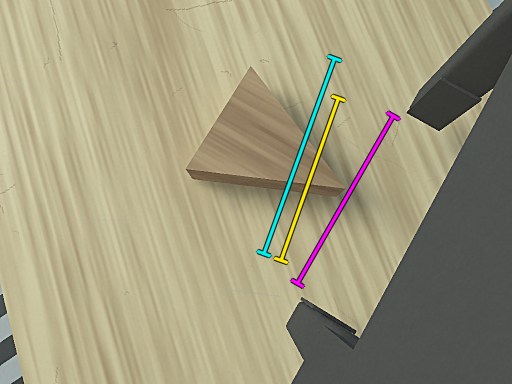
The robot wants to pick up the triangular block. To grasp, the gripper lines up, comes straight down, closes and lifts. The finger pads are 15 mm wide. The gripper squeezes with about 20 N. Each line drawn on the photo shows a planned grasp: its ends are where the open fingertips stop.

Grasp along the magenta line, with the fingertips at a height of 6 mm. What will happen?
It's held firmly, and lifts cleanly.
